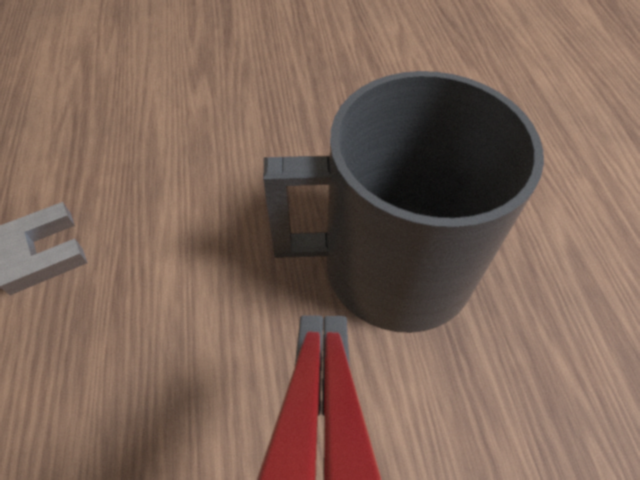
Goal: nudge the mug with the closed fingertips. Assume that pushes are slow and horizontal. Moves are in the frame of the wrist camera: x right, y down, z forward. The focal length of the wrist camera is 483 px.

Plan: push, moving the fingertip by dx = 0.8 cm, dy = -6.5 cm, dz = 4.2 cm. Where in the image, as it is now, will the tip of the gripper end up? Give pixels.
(342, 155)

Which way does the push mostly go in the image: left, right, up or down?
up

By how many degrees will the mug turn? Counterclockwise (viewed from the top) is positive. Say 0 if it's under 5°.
-22
